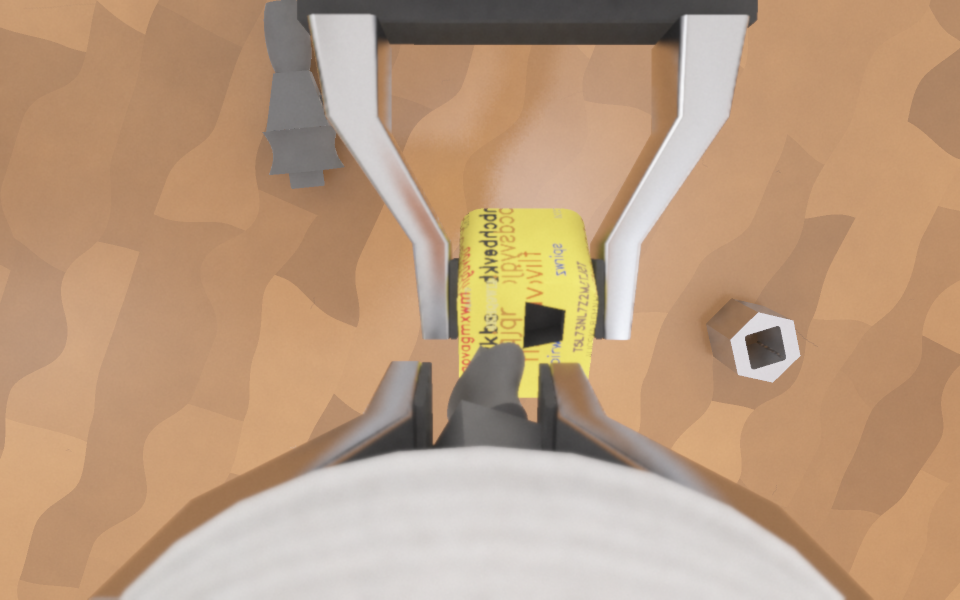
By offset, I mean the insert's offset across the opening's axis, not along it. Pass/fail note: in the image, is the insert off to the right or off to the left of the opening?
Off to the left
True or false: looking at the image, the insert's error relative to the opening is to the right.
False
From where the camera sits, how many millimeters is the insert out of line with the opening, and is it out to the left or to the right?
12 mm, to the left
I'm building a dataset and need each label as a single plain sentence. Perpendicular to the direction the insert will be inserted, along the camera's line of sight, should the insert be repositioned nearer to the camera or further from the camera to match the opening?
It should be repositioned further from the camera.
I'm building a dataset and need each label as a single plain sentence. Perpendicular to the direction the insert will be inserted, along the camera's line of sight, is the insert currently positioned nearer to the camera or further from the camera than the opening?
It is positioned nearer to the camera.
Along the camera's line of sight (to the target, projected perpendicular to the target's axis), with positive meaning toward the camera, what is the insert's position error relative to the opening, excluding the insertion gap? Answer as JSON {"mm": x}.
{"mm": 2}
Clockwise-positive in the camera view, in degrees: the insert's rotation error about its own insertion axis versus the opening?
23°
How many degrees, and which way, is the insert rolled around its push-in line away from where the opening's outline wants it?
23° clockwise.
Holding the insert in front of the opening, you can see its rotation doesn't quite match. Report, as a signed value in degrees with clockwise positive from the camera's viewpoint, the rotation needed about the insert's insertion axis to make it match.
-23 degrees
